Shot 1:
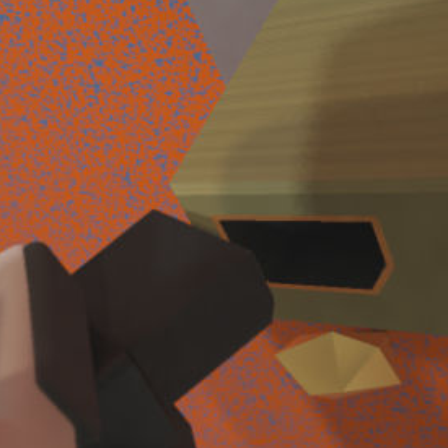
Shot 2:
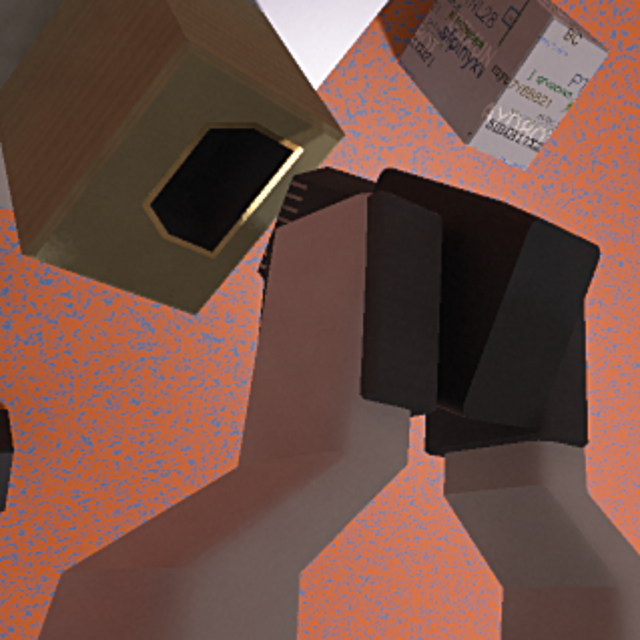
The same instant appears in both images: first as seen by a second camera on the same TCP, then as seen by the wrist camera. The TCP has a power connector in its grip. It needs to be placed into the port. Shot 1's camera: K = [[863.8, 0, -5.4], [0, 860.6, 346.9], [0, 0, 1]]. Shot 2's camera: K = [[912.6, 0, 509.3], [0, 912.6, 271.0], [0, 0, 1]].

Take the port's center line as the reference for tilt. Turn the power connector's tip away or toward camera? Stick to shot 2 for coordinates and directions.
toward
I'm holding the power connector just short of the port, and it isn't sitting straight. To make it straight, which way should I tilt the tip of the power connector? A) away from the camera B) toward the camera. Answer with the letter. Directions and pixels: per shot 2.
B
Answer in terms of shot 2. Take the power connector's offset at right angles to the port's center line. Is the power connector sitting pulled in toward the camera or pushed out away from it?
Pushed out away from the camera, 6.4 mm.
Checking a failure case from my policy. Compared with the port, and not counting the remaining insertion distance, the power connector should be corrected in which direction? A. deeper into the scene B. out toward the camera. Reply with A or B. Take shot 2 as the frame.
B
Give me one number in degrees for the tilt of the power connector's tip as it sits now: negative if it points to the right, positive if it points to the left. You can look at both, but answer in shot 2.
+23.0°
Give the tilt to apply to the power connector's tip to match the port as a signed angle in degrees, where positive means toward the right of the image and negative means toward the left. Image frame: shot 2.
+23.0°
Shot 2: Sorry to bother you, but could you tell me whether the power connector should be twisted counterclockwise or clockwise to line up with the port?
Clockwise
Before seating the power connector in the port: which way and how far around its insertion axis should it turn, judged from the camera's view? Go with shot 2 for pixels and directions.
clockwise 4.9°
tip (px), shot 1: (219, 266)
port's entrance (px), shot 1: (304, 254)
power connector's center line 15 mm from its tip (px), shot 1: (126, 341)
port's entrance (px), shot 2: (217, 185)
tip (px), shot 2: (308, 234)
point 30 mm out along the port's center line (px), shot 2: (277, 316)
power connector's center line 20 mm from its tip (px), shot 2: (398, 271)
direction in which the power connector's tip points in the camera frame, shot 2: [-0.73, -0.27, 0.63]
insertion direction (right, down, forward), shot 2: [-0.46, -0.61, 0.65]
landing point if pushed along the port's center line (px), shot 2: (285, 192)
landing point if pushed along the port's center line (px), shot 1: (253, 201)
